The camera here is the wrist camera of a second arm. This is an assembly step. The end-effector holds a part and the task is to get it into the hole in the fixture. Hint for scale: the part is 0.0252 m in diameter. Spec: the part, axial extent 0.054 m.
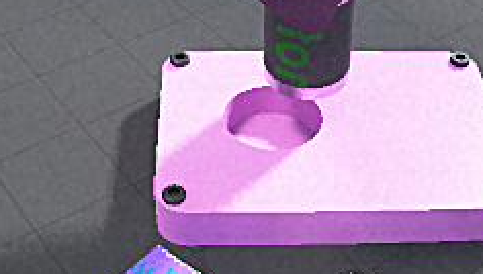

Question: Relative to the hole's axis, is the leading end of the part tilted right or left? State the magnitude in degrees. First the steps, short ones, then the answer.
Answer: Leading end at [305, 75]
10 mm back along its center line: [307, 49]
If it were straight, that would be at [308, 48]
The difference has a component of 0.6 px left
At about 3.47 px/mm, that's 0.6 / 3.47 = 0.2 mm
Its back end leans asin(0.2 / 10) = 1° that way, so its leading end points right
Final answer: Right, 1 degree
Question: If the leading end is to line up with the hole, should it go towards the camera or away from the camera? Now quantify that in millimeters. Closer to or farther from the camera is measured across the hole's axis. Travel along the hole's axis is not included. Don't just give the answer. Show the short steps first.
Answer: Leading end at [305, 75], hole at [273, 116]
Gap along the axis ≈ 9.1 mm
Pushed straight in, it lands at [304, 99]
Its miss has a component of 19.1 px away from the camera
Scale that way ≈ 2.12 px/mm
Offset = 19.1 / 2.12 = 9.0 mm
Final answer: Towards, 9.0 mm
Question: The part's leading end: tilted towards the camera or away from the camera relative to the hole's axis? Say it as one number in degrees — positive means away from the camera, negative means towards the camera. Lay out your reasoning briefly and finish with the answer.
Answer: Leading end at [305, 75]
10 mm back along its center line: [307, 49]
If it were straight, that would be at [308, 48]
The difference has a component of 1.7 px towards the camera
At about 1.99 px/mm, that's 1.7 / 1.99 = 0.9 mm
Its back end leans asin(0.9 / 10) = 5° that way, so its leading end points away from the camera
Final answer: 5
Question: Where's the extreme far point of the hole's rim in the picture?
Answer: [276, 86]
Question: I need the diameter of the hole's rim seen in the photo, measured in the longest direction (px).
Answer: 99 px
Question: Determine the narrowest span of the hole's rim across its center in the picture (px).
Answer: 64 px
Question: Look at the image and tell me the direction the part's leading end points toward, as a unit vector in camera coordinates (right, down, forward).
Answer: [0.04, 0.69, 0.72]
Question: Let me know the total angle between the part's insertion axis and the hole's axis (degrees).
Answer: 5 degrees
